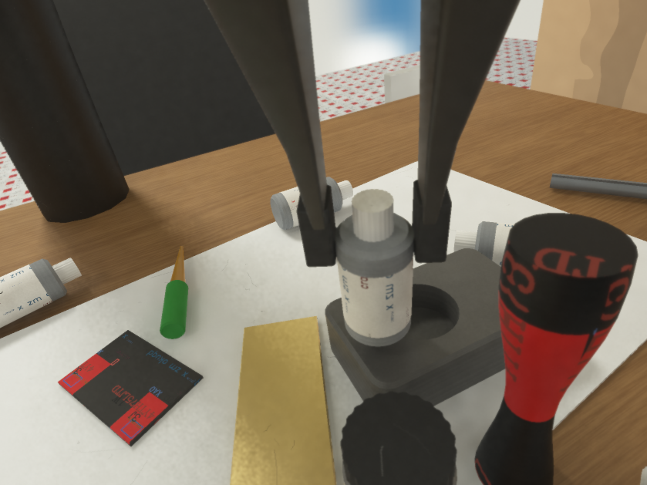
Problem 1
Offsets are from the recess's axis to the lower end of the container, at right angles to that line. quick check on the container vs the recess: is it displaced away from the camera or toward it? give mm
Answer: toward the camera, 17 mm
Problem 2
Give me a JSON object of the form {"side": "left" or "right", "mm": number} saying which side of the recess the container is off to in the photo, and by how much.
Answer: {"side": "left", "mm": 18}
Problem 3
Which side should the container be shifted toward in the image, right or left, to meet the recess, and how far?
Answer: Right, 18 mm
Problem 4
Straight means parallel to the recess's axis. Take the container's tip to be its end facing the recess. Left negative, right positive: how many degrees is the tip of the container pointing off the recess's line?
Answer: -2°
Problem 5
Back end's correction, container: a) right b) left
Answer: b
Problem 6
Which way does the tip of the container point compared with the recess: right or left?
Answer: Left
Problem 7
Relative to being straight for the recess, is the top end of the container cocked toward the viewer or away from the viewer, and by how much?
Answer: Toward the viewer, 6°
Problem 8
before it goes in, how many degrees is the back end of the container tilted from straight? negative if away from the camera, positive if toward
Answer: +6°
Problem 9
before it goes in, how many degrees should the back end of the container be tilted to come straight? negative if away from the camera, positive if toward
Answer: -6°
